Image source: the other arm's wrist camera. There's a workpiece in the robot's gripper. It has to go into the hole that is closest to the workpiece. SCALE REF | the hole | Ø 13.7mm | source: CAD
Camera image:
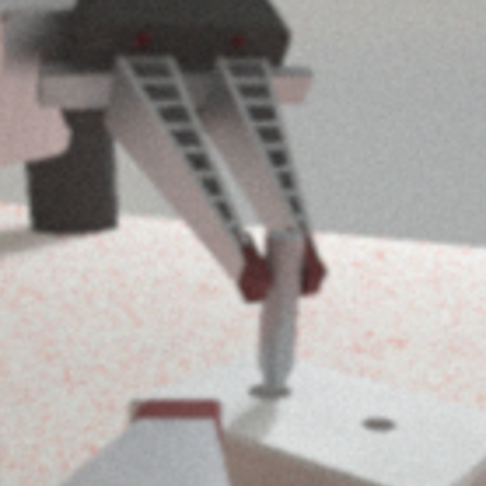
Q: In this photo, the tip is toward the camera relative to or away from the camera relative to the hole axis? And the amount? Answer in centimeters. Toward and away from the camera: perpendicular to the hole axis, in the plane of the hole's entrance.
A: Hard to tell from this view: probably between 1.00 cm toward and 0.30 cm away. A closer look or another angle would help.
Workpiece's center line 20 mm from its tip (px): (278, 321)
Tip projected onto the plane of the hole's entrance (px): (274, 394)
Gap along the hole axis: 0.32 cm
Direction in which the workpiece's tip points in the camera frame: [-0.06, 0.95, 0.31]
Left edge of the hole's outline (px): (247, 391)
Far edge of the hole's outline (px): (270, 383)
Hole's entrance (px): (269, 391)
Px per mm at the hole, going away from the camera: 1.2
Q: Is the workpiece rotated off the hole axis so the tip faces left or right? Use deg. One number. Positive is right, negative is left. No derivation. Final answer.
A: -3
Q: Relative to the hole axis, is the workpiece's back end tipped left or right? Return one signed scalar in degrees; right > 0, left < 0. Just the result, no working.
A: 3
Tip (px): (274, 384)
